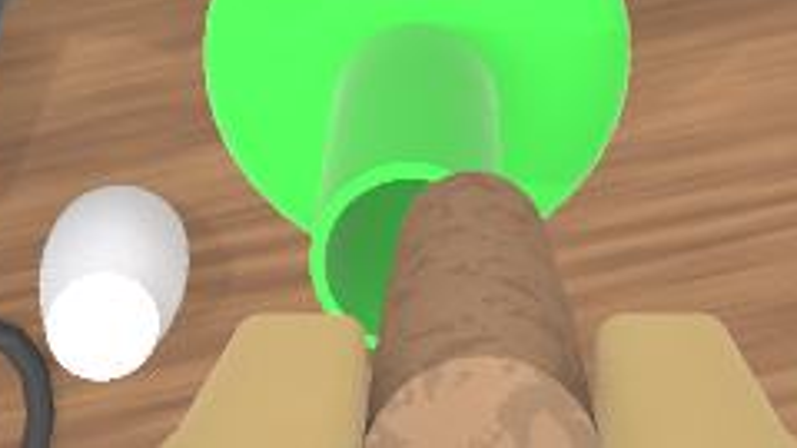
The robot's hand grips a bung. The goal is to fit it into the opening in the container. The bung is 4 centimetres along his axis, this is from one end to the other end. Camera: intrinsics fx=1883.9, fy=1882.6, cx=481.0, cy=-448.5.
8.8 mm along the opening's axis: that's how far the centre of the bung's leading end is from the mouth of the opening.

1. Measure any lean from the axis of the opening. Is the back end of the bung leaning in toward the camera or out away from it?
toward
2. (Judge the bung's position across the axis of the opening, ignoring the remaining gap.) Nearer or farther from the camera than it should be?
nearer
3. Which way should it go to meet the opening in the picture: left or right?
Left
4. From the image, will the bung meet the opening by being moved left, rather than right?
Yes
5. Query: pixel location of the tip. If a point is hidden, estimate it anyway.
(472, 244)
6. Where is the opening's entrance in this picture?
(409, 261)
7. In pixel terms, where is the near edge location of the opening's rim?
(409, 178)
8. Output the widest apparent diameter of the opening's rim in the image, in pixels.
170 px
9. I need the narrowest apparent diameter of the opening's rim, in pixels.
164 px
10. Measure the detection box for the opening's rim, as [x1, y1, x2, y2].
[324, 178, 494, 343]
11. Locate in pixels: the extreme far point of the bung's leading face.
(472, 317)
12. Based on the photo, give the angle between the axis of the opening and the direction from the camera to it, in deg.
25 degrees
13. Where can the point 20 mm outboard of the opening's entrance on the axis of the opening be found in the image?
(404, 369)
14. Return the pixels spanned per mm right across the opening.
10.8
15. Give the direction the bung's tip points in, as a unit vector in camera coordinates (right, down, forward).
[-0.02, -0.02, 1.00]
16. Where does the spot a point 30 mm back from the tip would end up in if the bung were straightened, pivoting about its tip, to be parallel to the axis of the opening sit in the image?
(479, 425)
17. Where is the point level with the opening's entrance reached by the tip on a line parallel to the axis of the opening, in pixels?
(471, 202)
